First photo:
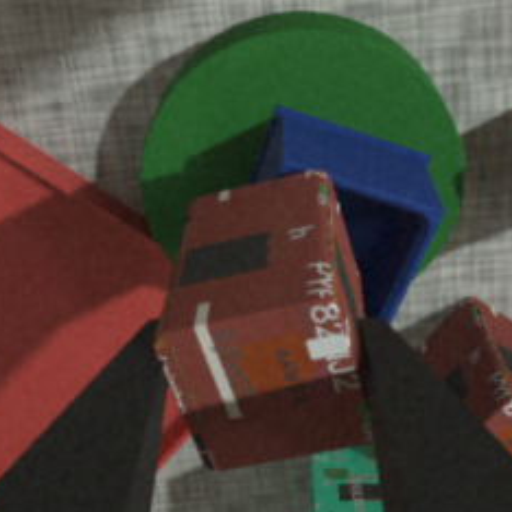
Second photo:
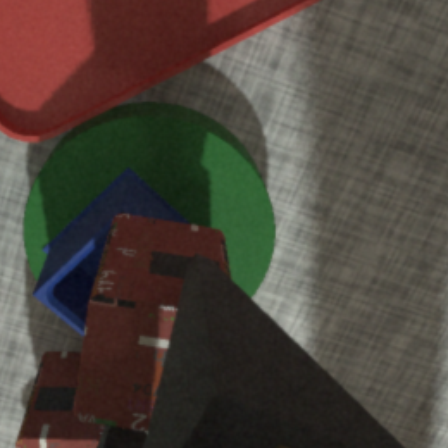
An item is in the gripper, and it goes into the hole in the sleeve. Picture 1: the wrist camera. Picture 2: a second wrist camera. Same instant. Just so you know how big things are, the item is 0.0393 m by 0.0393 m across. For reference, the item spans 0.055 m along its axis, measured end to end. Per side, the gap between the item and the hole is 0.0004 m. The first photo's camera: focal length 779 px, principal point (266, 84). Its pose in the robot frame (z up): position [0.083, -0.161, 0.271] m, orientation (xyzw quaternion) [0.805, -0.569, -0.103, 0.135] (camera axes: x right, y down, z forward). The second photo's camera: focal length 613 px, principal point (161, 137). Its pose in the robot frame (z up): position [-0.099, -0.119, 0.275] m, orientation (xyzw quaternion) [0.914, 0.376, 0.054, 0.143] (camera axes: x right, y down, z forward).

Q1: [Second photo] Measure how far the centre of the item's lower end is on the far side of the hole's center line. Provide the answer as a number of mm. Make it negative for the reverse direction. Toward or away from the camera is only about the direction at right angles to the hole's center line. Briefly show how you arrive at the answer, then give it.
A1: The second photo: leading end at (161, 271), hole at (124, 294)
The first photo: leading end at (275, 243), hole at (333, 258)
Let g be the gap along the axis, d the offset away from the second photo's camera, and s the offset to the right in the second photo
s ≈ 12.4 mm
In the second photo it looks -9.2 mm out along the axis: 0.53 g + 0.85 d - 0.04 s = -9.2
In the first photo it looks -5.6 mm out along the axis: 0.53 g - 0.19 d - 0.82 s = -5.6
Solving: g = 4.0 mm, d = -12.8 mm
Final answer: -12.8

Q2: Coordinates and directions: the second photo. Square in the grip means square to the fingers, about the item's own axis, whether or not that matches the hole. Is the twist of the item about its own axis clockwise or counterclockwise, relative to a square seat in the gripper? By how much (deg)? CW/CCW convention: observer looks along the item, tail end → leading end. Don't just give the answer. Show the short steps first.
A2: Across its leading end, its midline runs from (107, 263) to (215, 280)
Square in the fingers, that would run from (111, 249) to (210, 293)
So it's rolled about 16° counterclockwise
Final answer: counterclockwise, 16°

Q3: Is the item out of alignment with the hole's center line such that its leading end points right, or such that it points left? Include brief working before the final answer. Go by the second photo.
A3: Leading end at (161, 271)
50 mm back along its center line: (154, 358)
If it were straight, that would be at (159, 365)
The difference has a component of 5.1 px left
At about 3.66 px/mm, that's 5.1 / 3.66 = 1.4 mm
Its tail end leans asin(1.4 / 50) = 2° that way, so its leading end points right
Final answer: right

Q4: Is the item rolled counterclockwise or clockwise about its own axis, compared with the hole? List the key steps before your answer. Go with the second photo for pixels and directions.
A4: Across its leading end, its midline runs from (107, 263) to (215, 280)
Matched to the hole, that would run from (121, 235) to (199, 307)
So it's rolled about 36° counterclockwise
Final answer: counterclockwise

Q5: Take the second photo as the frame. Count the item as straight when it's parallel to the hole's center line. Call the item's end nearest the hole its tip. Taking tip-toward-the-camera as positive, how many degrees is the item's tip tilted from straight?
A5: -3 degrees
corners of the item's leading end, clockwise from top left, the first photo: (187, 200), (325, 168), (360, 284), (230, 312)
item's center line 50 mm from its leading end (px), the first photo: (268, 373)
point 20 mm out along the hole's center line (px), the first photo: (338, 300)
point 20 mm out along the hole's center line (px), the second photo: (120, 327)
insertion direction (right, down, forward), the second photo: [0.01, -0.30, 0.95]
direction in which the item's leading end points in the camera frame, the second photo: [0.03, -0.26, 0.97]
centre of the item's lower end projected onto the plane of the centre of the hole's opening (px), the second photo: (161, 266)
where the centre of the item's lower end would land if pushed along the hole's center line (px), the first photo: (275, 236)
